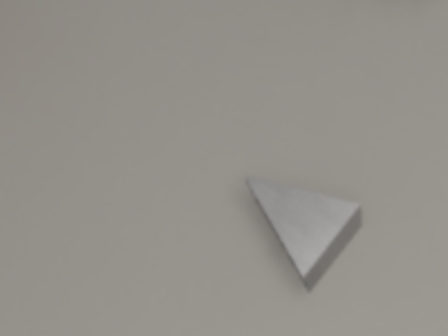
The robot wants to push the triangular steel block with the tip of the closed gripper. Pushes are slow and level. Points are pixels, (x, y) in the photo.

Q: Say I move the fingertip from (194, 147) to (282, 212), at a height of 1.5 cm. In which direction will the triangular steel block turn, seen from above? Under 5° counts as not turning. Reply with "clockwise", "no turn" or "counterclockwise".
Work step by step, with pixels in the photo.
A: In the photo, it goes mostly right.
The center of mass is at (305, 228).
The push's line passes through the center of mass.
Pushing right, through the center of mass, slides it with almost no turn.
Answer: no turn
